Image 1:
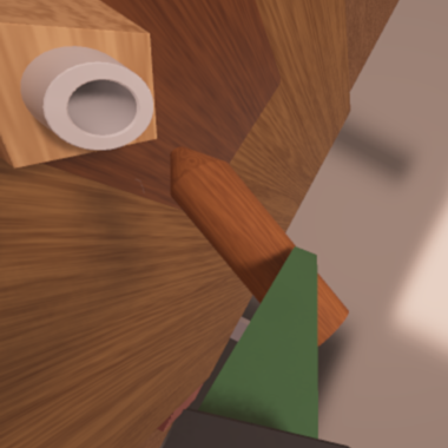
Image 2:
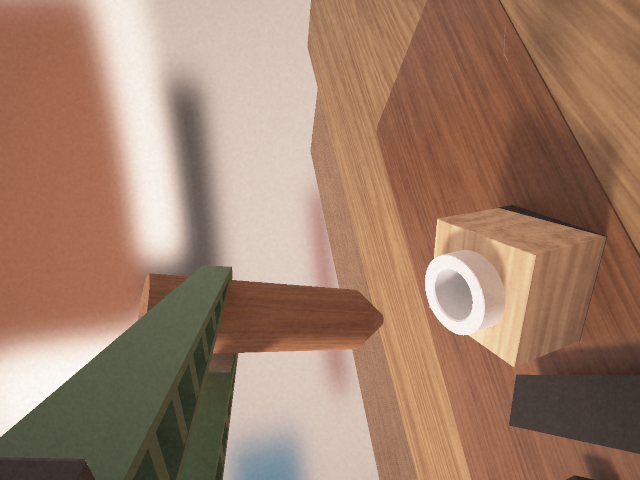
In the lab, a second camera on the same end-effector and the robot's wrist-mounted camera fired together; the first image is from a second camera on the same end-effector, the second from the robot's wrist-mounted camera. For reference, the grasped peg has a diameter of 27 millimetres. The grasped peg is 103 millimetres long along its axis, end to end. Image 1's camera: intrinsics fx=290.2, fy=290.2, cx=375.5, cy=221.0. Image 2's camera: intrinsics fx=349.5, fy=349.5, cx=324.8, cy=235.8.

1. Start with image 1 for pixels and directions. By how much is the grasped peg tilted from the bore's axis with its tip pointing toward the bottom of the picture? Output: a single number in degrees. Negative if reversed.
-14
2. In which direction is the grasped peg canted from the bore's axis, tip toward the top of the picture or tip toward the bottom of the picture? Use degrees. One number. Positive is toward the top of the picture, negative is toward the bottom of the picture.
14
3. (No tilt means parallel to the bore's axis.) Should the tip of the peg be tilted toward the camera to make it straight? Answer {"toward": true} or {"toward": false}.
{"toward": false}
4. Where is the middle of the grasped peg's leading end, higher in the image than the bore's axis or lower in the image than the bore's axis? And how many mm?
Higher, 3.6 mm
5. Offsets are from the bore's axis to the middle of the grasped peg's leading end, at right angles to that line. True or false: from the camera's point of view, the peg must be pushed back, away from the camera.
True
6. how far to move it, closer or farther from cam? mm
farther, 2.0 mm
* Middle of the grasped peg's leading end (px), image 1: (178, 152)
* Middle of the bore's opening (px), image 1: (106, 109)
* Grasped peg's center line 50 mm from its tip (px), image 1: (250, 240)
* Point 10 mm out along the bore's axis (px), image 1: (121, 121)
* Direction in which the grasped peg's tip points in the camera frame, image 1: [-0.63, -0.78, -0.03]
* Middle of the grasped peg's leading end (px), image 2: (378, 319)
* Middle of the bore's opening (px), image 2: (451, 294)
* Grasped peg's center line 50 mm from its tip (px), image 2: (285, 317)
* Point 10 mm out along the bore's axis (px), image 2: (436, 298)
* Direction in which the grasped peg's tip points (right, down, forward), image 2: [0.85, 0.14, 0.51]
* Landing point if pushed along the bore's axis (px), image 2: (448, 299)
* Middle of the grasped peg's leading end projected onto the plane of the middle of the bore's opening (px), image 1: (108, 101)
